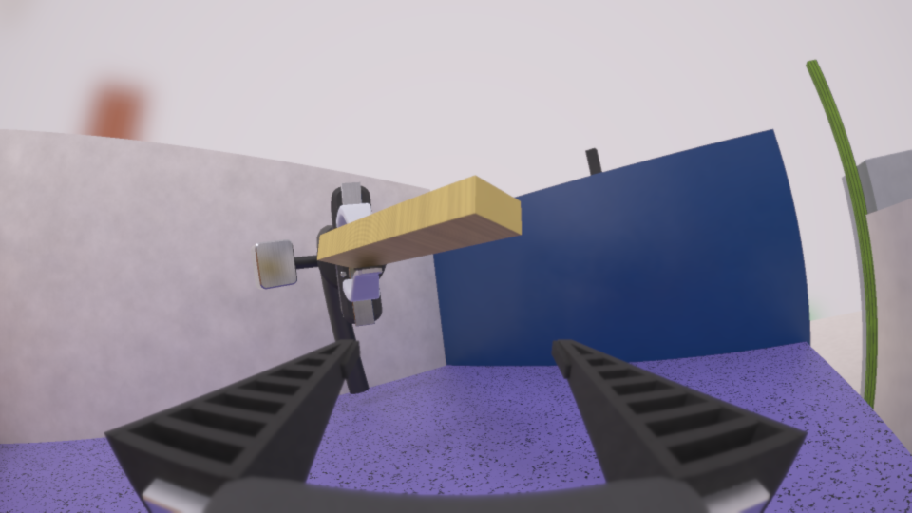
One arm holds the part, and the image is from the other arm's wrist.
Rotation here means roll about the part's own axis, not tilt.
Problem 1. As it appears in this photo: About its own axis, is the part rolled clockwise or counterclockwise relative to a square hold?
Clockwise
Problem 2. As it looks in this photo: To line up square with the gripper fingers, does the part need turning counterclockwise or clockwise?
Counterclockwise
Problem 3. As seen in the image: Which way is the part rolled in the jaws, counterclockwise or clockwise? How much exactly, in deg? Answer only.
Clockwise, 15.8 degrees
